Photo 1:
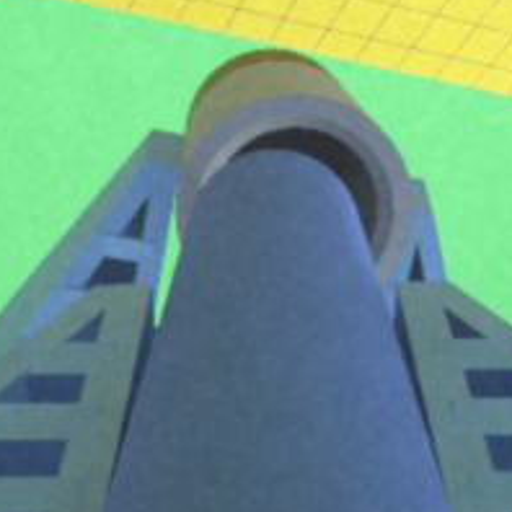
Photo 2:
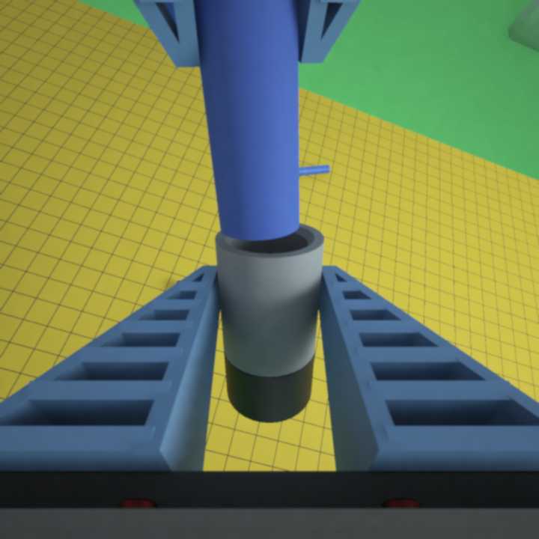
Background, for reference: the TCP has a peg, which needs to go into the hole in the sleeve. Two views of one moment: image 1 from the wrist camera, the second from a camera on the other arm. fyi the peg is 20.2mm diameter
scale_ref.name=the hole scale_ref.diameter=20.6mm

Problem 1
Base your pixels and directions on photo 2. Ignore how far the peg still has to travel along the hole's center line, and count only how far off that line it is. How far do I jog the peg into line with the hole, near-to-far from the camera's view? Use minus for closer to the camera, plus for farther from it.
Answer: +2.0 mm

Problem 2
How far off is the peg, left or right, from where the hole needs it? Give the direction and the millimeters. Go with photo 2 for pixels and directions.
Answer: 2.5 mm left

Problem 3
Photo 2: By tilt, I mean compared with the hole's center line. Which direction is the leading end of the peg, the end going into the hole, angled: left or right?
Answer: right
